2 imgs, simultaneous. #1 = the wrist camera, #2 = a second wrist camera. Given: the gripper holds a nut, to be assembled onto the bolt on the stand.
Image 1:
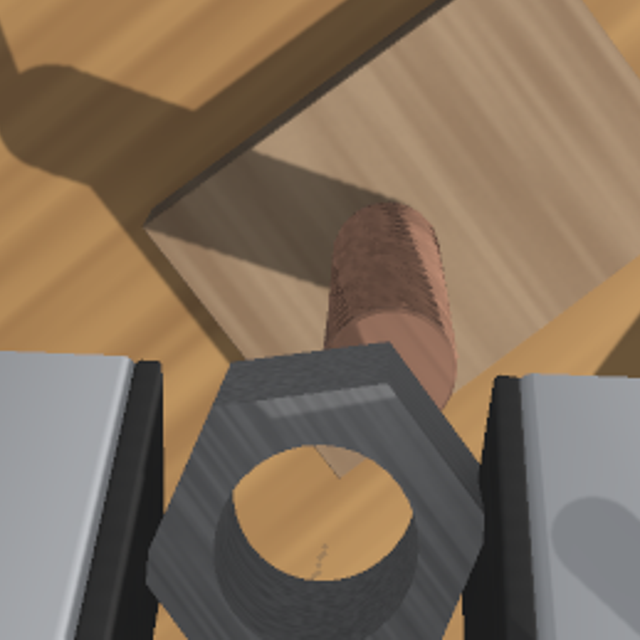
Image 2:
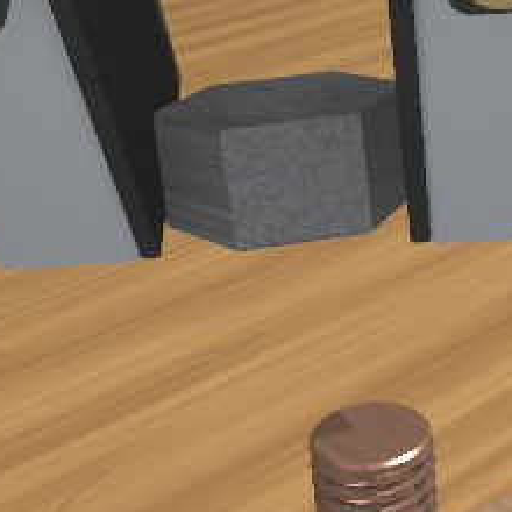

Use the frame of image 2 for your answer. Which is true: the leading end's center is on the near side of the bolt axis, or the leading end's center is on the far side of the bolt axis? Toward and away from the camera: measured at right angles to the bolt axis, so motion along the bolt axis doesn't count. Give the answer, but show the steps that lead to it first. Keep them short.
Image 2: leading end at [295, 211], bolt at [370, 432]
Image 1: leading end at [325, 487], bolt at [390, 373]
Let g be the gap along the axis, d the offset away from image 2's camera, and s the offset to the right in image 2
s ≈ -4.0 mm
In image 2 it looks 16.5 mm out along the axis: 0.85 g + 0.53 d + 0.01 s = 16.5
In image 1 it looks 6.1 mm out along the axis: 0.38 g - 0.92 d = 6.1
Solving: g = 18.8 mm, d = 1.1 mm
Answer: Far side
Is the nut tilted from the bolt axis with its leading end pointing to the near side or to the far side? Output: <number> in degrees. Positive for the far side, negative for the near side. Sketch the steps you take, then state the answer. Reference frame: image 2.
If it were straight, the nut would be seen about 68° from end-on
It's seen about 74° from end-on
Its rear end leans 74 - 68 = 6° to the far side, so its leading end points to the near side
Answer: -6
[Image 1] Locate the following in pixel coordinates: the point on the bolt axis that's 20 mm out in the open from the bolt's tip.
[394, 512]
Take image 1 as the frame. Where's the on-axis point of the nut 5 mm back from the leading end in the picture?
[320, 521]
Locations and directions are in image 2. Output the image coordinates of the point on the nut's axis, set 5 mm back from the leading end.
[286, 145]
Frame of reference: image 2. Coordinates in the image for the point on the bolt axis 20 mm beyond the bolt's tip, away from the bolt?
[349, 197]
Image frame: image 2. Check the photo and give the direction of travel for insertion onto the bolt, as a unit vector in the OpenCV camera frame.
[0.04, 0.91, 0.41]
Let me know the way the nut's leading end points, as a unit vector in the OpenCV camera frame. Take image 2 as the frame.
[0.08, 0.95, 0.31]
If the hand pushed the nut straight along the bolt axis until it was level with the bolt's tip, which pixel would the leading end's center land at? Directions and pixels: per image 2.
[318, 430]
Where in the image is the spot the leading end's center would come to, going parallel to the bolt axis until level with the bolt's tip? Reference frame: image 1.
[334, 361]
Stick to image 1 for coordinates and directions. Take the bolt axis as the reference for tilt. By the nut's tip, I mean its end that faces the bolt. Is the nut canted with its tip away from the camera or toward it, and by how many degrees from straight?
Tip away from the camera, 6°
